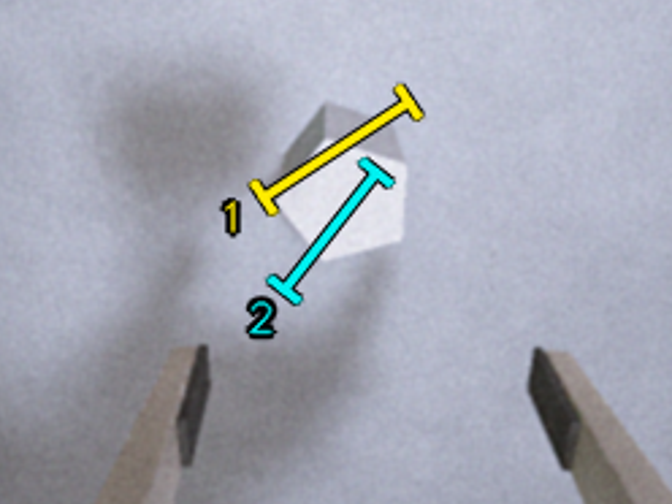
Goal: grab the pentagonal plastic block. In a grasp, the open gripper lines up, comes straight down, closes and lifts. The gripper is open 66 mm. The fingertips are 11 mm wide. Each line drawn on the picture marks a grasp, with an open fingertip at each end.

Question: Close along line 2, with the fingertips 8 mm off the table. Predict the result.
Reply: A finger hits the pentagonal plastic block on the way in.
